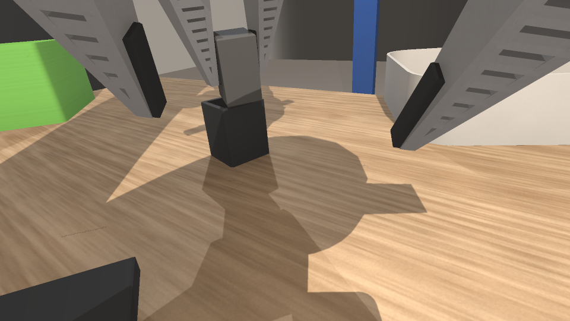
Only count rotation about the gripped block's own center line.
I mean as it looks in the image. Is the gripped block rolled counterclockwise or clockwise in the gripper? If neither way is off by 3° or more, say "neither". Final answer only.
clockwise
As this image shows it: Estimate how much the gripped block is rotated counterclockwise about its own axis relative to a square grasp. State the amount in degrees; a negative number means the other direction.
-17
